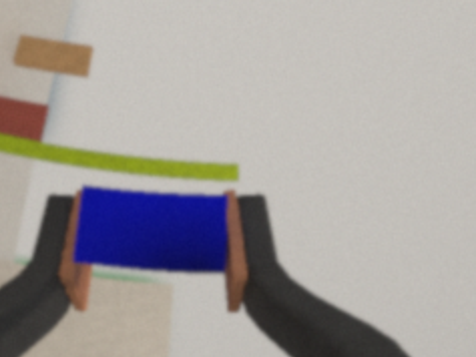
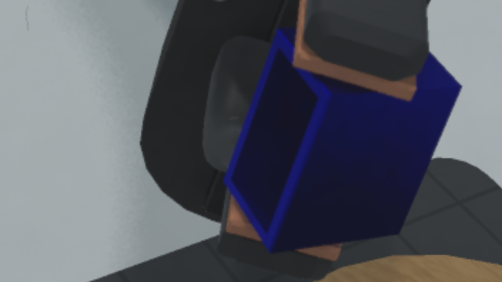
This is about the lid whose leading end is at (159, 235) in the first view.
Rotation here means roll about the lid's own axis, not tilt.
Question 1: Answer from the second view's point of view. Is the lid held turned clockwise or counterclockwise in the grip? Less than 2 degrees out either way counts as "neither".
counterclockwise

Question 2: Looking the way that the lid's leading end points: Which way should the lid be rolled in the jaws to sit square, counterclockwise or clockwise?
counterclockwise
